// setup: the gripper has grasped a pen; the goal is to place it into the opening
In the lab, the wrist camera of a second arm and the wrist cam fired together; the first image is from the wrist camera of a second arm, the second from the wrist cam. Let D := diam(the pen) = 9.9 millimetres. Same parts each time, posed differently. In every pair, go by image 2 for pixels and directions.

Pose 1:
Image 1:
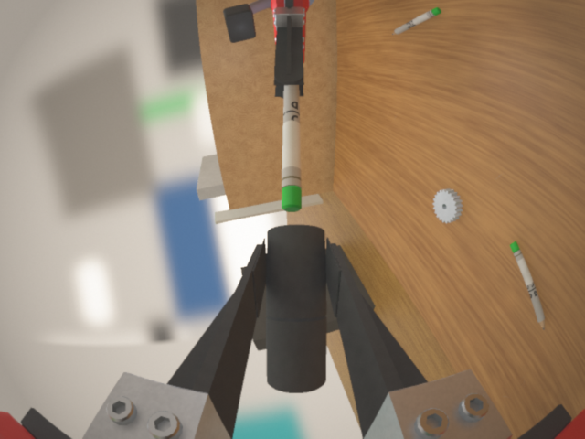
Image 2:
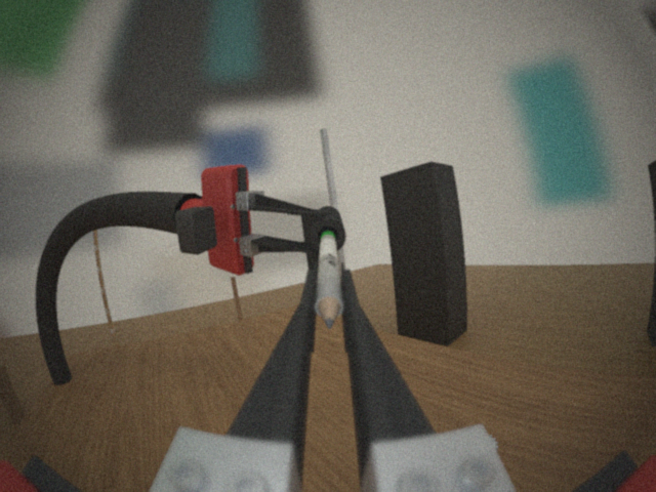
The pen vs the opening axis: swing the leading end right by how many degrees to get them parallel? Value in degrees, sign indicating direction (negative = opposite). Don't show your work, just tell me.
0.0

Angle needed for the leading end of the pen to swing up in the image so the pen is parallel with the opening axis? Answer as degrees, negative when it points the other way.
0.0

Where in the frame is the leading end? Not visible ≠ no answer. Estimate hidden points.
[328, 237]

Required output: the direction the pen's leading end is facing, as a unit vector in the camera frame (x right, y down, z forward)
[0.00, -0.28, 0.96]

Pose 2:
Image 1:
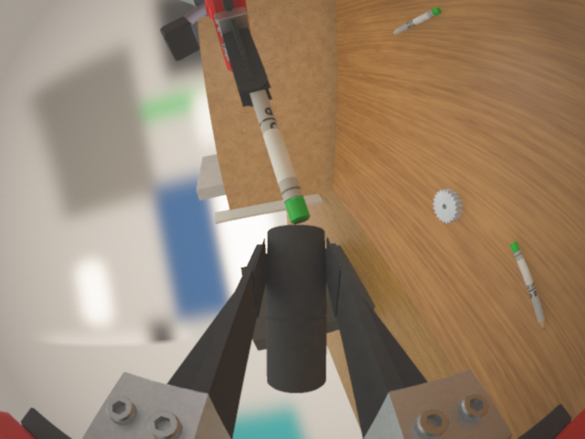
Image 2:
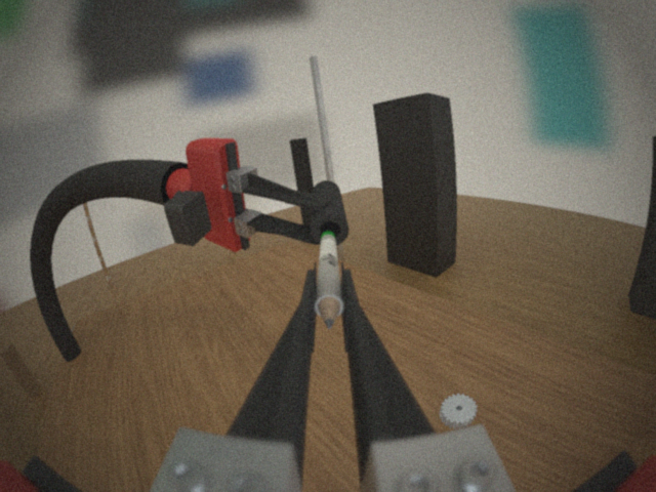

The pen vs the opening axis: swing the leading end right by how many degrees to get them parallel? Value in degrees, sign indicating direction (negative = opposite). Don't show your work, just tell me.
-0.8

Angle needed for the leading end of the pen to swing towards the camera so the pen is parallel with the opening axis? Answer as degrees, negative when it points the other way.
+17.3

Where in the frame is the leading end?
[328, 237]

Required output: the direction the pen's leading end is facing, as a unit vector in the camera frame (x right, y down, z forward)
[0.00, -0.28, 0.96]

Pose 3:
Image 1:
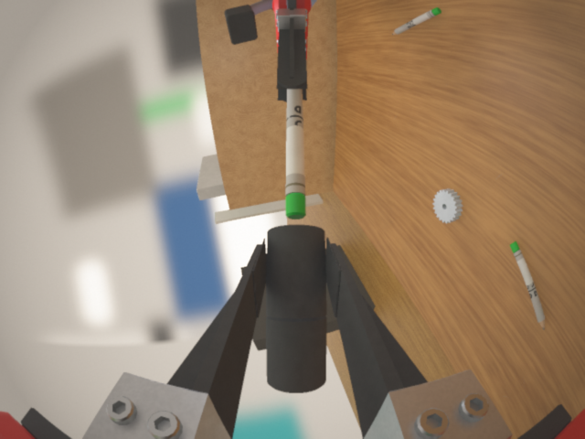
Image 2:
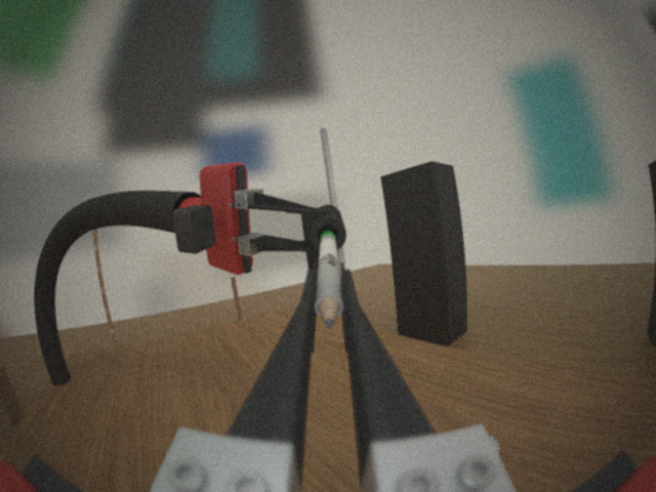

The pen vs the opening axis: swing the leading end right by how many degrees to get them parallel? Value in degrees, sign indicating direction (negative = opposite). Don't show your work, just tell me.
0.0

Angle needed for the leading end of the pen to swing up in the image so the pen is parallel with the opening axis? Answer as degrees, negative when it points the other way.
0.0

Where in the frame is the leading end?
[328, 237]

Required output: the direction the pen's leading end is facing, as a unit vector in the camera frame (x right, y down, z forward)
[0.00, -0.28, 0.96]

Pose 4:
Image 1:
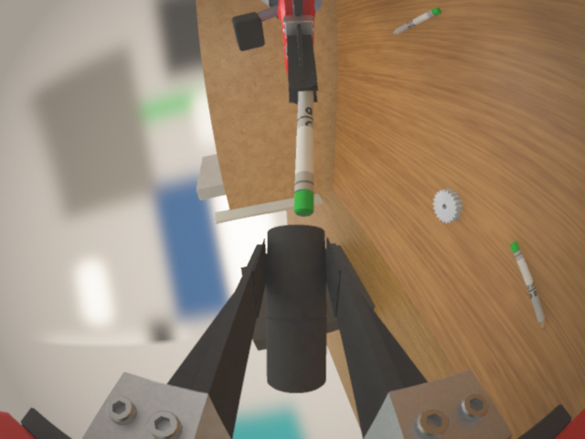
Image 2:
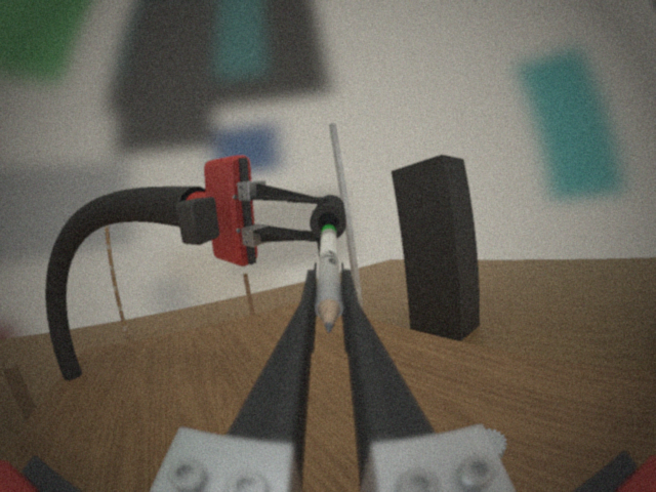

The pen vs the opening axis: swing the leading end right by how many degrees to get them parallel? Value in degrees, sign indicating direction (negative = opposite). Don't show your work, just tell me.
+2.1

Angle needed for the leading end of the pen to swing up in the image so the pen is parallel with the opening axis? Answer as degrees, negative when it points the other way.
-2.4

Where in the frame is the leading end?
[328, 231]

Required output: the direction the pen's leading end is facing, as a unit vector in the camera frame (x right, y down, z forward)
[0.00, -0.33, 0.94]

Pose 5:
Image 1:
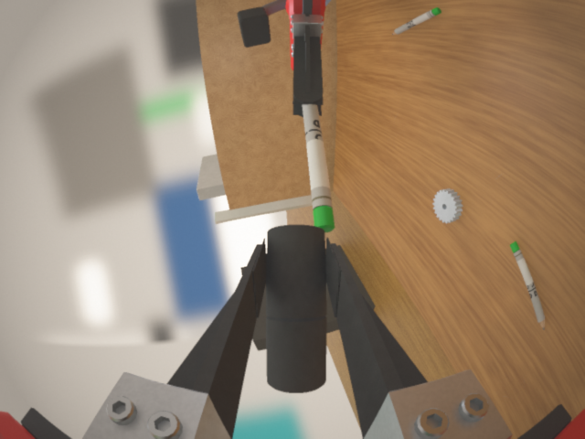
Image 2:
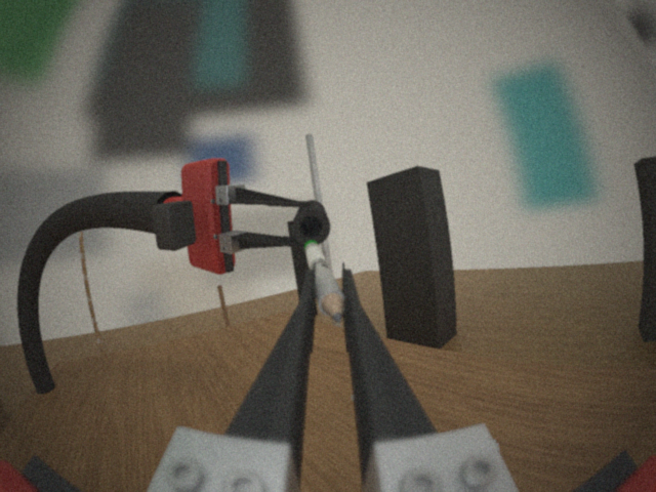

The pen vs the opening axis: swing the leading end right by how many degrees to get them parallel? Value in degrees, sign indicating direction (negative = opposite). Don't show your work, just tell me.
+4.6

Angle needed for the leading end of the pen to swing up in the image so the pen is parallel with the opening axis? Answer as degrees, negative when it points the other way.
+2.7

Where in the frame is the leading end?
[311, 246]

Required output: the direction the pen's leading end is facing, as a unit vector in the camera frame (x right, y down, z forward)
[-0.14, -0.20, 0.97]
